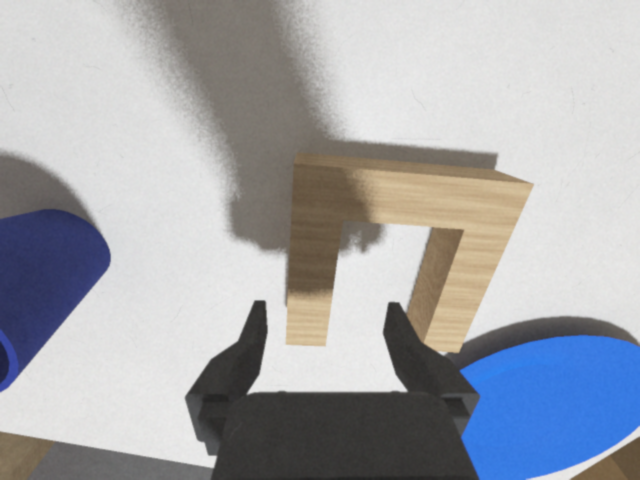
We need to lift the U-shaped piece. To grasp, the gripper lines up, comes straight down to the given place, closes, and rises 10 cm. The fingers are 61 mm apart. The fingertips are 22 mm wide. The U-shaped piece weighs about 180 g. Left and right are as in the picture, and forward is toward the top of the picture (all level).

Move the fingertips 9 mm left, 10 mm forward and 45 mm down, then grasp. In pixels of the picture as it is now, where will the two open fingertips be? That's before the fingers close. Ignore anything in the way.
(262, 256) and (356, 258)

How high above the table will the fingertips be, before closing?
16 mm

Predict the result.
It's held firmly, and lifts cleanly.

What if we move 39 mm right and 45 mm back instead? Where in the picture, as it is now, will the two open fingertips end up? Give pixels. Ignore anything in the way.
(340, 373) and (441, 374)

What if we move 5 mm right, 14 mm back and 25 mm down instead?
(283, 305) and (381, 306)

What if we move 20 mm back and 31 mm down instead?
(276, 307) and (370, 309)
